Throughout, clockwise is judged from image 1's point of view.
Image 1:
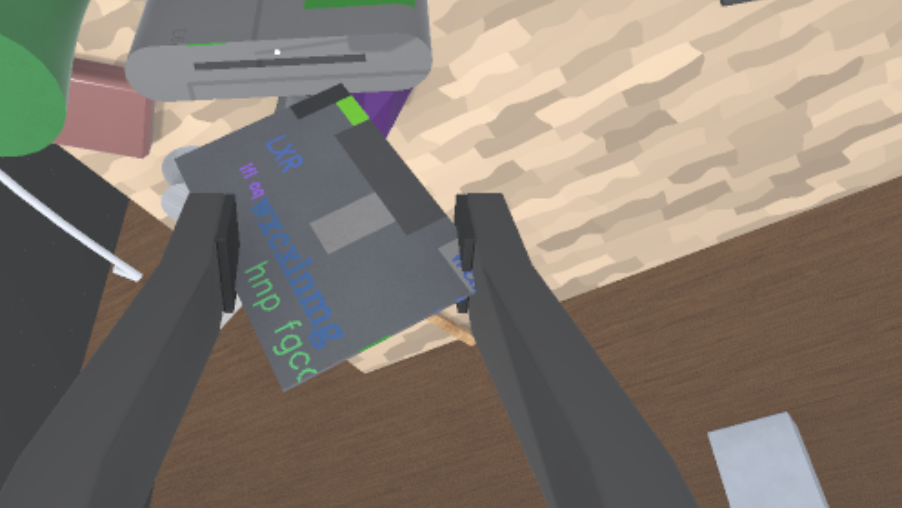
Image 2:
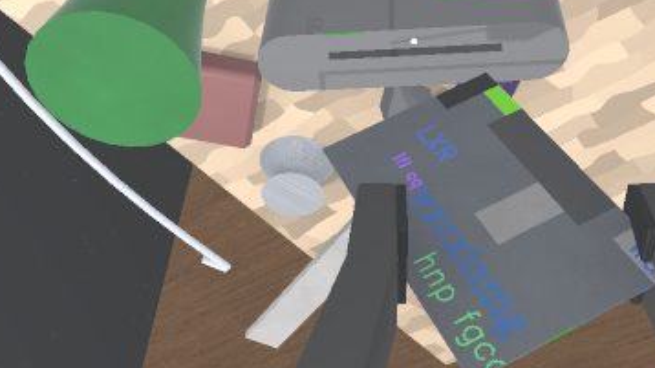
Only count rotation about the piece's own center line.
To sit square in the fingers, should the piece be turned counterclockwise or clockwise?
clockwise
